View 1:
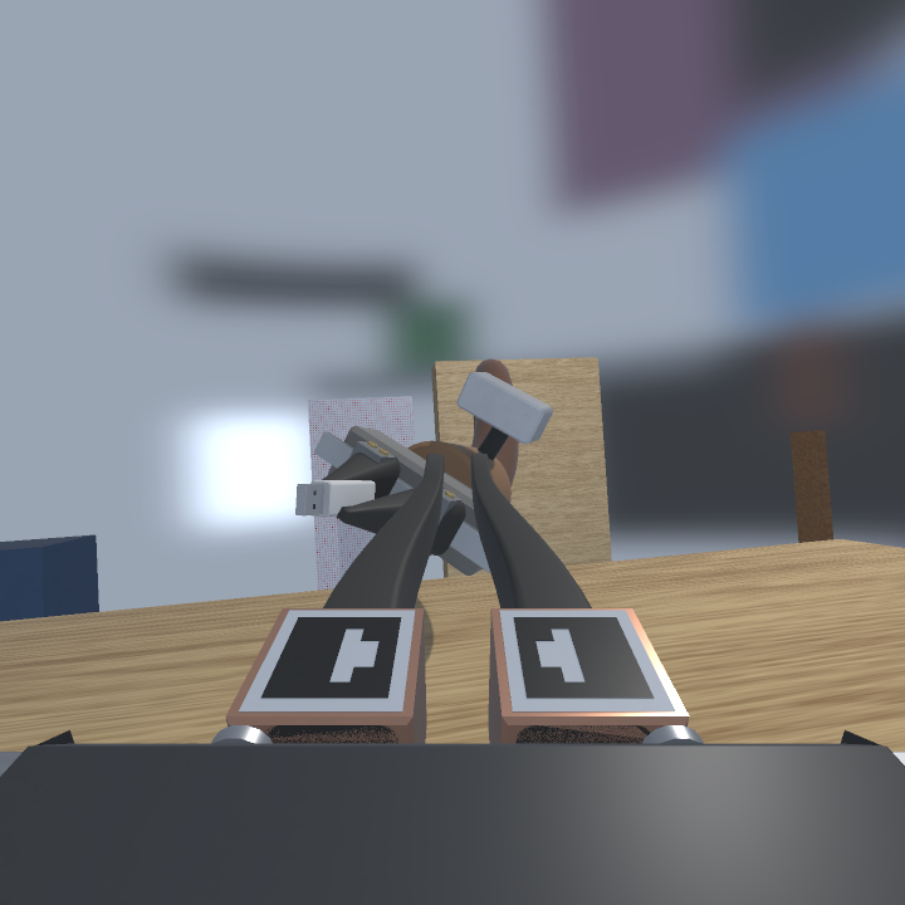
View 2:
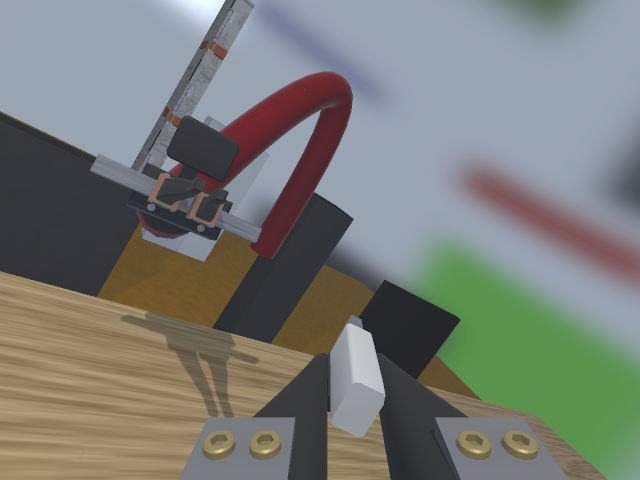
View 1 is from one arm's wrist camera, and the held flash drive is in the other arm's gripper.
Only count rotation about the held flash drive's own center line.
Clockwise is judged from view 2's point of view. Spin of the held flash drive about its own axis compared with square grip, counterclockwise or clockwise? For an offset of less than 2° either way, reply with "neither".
clockwise
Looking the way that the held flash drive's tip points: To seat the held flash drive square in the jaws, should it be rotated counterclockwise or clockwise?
counterclockwise
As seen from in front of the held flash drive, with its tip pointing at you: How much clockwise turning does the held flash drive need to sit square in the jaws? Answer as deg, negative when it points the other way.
28
